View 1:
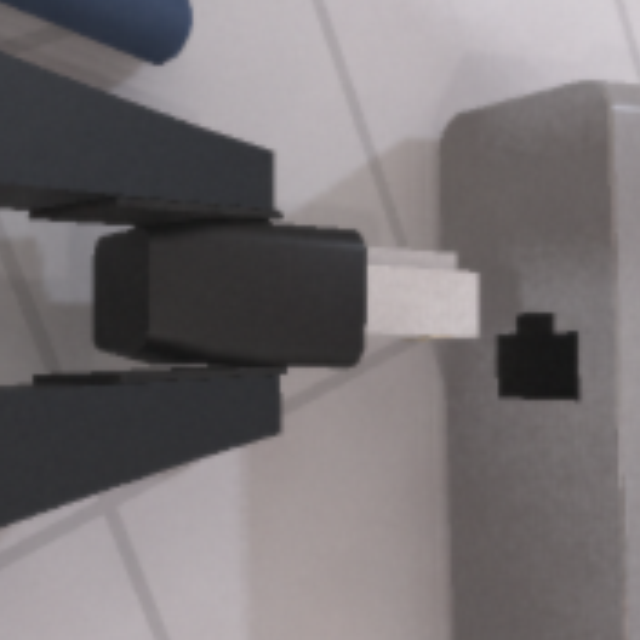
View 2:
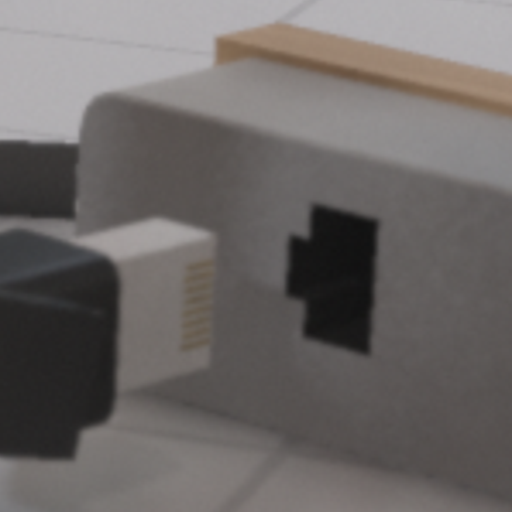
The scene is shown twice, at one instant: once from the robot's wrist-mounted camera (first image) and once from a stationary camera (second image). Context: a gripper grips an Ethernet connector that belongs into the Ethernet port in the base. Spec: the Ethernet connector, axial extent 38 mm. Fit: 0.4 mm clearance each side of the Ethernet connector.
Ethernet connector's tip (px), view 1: [442, 307]
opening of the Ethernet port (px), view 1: [536, 366]
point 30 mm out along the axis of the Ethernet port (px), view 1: [310, 376]
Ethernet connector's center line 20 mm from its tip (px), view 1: [283, 299]
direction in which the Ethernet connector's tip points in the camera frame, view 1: [0.89, 0.03, 0.45]
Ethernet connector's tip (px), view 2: [185, 291]
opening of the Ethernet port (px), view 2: [340, 279]
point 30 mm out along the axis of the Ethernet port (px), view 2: [116, 349]
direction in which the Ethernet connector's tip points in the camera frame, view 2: [0.63, -0.15, 0.76]
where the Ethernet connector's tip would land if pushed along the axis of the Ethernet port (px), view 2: [279, 263]
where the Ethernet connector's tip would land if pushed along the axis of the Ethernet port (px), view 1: [534, 306]
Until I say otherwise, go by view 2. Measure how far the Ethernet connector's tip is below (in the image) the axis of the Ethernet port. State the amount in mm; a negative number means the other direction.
-2.9
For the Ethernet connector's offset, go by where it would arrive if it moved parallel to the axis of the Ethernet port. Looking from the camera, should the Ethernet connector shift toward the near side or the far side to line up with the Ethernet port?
Near side
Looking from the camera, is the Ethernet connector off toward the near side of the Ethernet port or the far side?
Far side
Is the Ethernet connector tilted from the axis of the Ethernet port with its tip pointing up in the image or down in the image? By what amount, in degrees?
1° down
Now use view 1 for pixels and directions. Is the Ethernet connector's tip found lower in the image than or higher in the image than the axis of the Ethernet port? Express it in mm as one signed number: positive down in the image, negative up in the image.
-6.7
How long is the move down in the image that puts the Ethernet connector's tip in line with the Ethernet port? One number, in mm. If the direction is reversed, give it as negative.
6.7
